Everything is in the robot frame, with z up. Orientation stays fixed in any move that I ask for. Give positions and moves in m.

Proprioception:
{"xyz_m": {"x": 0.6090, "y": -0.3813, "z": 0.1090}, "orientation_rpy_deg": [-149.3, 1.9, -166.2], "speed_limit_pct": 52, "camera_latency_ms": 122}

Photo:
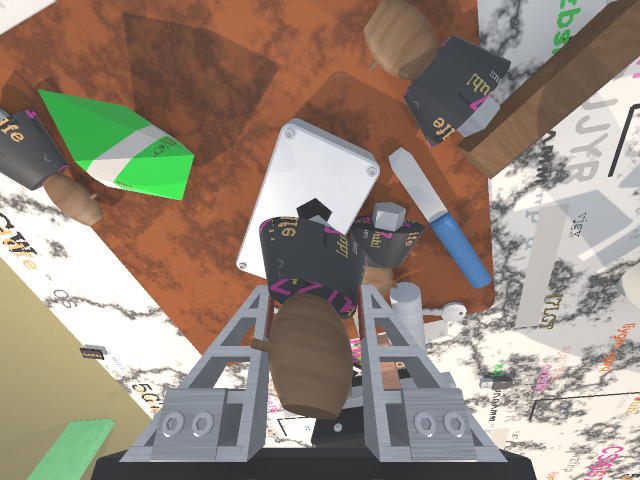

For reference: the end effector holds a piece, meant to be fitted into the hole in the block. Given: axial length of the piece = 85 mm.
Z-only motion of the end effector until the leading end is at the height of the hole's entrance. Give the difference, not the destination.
{"x": 0.0000, "y": 0.0000, "z": -0.0394}
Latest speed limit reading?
52%
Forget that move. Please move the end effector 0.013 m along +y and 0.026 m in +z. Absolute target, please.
{"x": 0.6090, "y": -0.3683, "z": 0.1350}
